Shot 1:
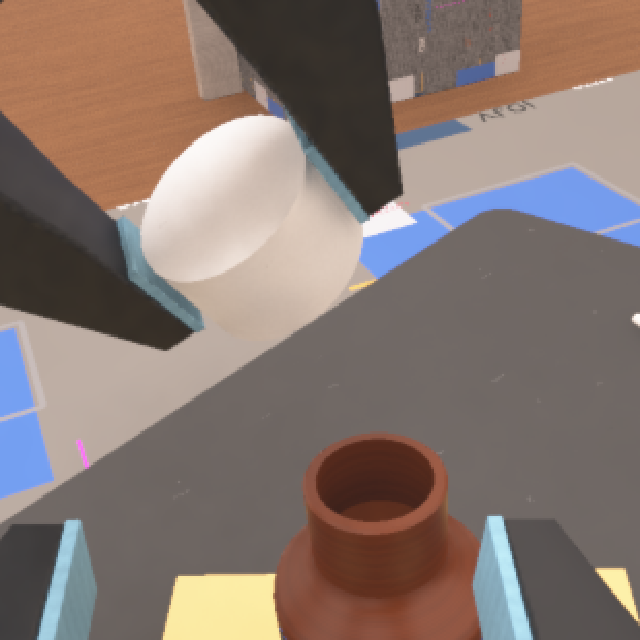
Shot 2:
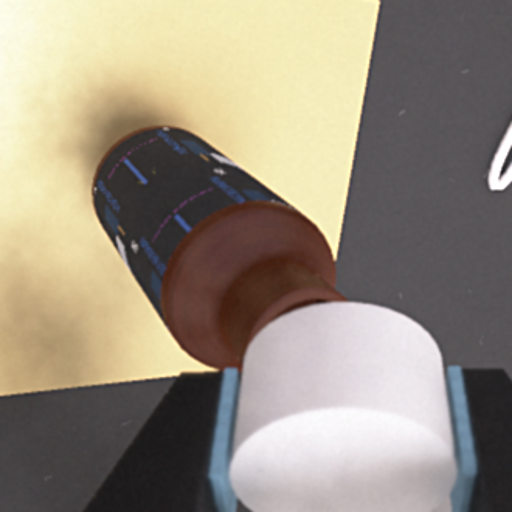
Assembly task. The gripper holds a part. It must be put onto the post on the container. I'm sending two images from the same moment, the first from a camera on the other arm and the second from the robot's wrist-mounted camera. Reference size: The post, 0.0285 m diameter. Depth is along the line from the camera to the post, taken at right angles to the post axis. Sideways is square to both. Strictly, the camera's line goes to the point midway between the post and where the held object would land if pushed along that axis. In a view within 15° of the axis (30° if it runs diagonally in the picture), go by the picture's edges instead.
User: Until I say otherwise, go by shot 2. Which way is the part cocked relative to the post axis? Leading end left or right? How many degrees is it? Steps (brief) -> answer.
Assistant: Leading end at (343, 371)
20 mm back along its center line: (343, 476)
If it were straight, that would be at (407, 438)
The difference has a component of 72.7 px left
At about 6.86 px/mm, that's 72.7 / 6.86 = 10.6 mm
Its rear end leans asin(10.6 / 20) = 32° that way, so its leading end points right
=> right, 32 degrees

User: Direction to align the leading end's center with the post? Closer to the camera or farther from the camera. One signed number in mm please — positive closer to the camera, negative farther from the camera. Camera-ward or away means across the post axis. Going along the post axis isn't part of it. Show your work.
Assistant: Shot 2: leading end at (343, 371), post at (305, 344)
Shot 1: leading end at (283, 261), post at (374, 478)
Let g be the gap along the axis, d the offset away from shot 2's camera, and s the offset to the right in shot 2
s ≈ 1.7 mm
In shot 2 it looks 7.7 mm out along the axis: 0.63 g + 0.77 d - 0.01 s = 7.7
In shot 1 it looks 40.9 mm out along the axis: 0.72 g - 0.51 d + 0.46 s = 40.9
Solving: g = 39.8 mm, d = -22.5 mm
=> -22.5
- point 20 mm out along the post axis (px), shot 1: (368, 398)
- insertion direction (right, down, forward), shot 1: [0.10, 0.78, 0.61]
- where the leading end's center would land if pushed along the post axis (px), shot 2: (254, 280)
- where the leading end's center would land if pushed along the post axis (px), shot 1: (305, 424)
